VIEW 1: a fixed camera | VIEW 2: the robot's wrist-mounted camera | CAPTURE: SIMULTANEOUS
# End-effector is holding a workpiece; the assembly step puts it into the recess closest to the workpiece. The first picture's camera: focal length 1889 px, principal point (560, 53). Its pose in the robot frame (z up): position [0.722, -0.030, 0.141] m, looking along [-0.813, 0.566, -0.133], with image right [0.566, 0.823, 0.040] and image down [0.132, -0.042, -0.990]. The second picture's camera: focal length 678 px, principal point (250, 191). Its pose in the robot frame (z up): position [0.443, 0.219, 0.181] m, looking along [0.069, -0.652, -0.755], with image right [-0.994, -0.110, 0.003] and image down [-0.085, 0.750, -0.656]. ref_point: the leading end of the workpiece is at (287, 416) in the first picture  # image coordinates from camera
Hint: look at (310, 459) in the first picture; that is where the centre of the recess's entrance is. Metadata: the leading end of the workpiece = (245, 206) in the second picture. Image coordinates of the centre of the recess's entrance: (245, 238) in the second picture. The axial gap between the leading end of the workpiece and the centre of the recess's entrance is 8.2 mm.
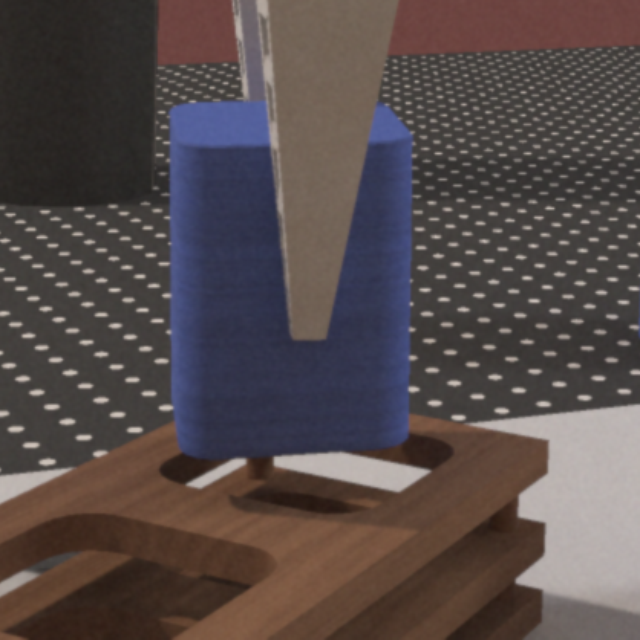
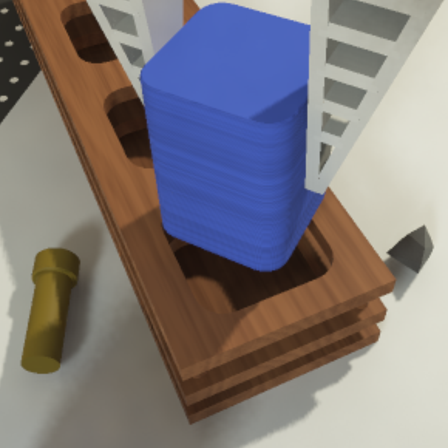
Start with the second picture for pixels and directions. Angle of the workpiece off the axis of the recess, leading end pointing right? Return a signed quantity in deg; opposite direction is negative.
0.4
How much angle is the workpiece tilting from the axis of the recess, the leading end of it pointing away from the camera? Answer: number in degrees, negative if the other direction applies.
-1.5
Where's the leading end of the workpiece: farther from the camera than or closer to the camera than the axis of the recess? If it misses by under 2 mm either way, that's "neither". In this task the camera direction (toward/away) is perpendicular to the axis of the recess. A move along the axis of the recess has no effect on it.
Farther
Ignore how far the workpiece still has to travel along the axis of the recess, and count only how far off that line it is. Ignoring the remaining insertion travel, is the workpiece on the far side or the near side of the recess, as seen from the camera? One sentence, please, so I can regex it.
It is on the far side.
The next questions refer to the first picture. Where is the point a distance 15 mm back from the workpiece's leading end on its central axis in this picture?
(287, 326)
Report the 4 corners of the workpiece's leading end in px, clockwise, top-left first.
(169, 386), (379, 375), (414, 448), (180, 463)
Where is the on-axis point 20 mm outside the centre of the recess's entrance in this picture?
(312, 341)
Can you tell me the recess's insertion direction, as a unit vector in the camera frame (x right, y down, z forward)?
[-0.04, 0.99, 0.13]
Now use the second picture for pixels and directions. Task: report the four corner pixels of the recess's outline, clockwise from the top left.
(153, 211), (277, 168), (344, 267), (207, 323)
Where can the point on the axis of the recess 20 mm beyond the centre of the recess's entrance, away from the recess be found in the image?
(245, 190)
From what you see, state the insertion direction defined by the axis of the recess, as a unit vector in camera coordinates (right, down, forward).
[0.00, 0.66, 0.76]
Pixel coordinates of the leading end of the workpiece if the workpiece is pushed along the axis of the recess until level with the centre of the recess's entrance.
(245, 225)
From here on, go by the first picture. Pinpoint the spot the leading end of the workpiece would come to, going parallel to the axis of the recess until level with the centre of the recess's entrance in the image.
(286, 465)
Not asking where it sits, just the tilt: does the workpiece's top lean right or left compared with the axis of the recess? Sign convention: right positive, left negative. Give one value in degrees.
-1.0
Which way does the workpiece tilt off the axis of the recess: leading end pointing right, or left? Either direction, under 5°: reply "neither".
neither
